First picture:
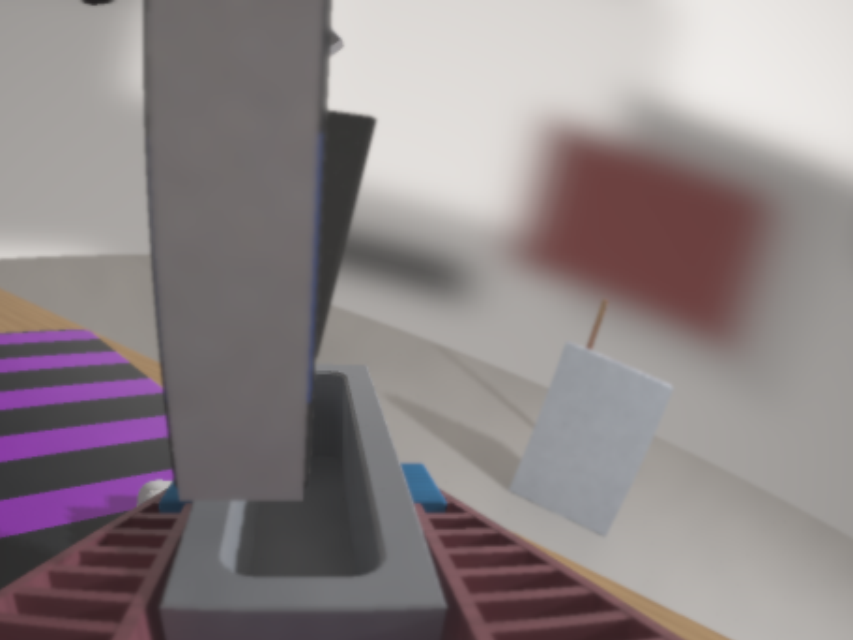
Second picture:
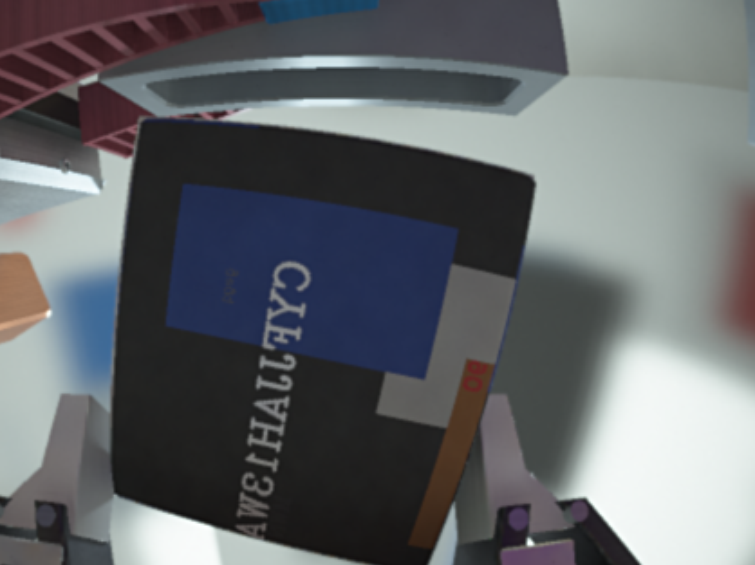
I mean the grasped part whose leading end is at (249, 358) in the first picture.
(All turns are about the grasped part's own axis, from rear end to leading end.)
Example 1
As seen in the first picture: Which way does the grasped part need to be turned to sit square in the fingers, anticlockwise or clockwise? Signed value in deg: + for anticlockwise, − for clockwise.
-10
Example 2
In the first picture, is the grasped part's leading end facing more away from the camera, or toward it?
Away
